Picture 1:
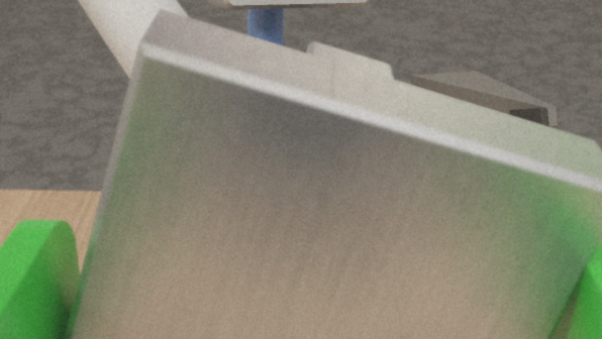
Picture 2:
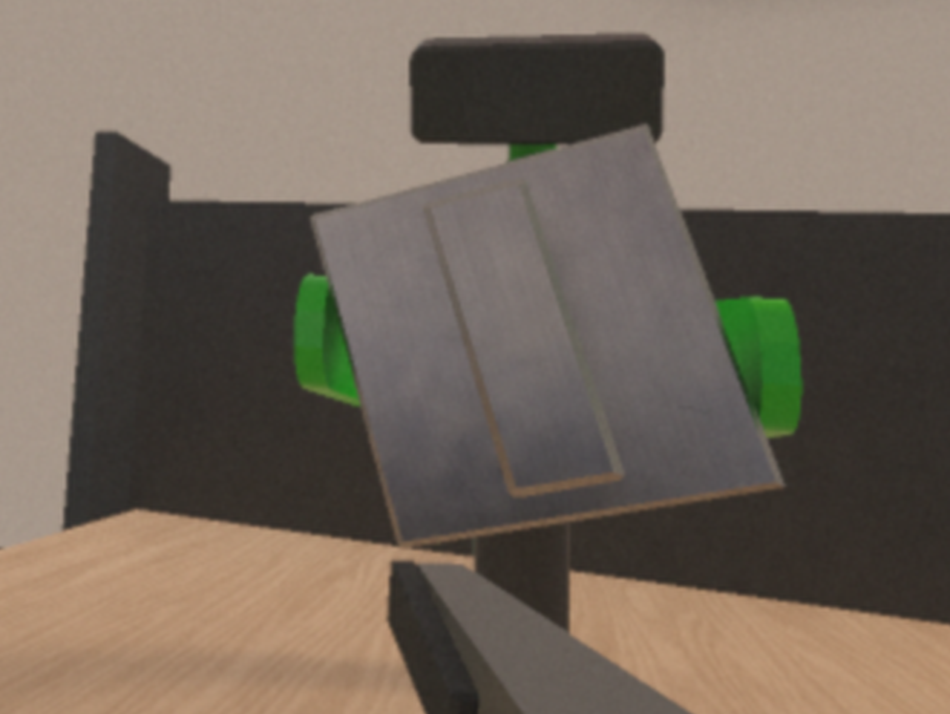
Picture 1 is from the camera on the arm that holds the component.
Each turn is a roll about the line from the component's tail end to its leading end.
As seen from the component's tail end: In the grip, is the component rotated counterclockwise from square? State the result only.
No

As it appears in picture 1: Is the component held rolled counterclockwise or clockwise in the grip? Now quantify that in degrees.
Clockwise, 17 deg

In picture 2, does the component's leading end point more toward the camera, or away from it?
Toward

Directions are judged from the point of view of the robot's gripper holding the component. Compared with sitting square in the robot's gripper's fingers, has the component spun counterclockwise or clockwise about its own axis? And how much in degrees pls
Clockwise, 17 deg

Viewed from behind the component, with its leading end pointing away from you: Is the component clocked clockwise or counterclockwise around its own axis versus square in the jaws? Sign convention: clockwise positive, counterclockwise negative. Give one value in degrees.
17
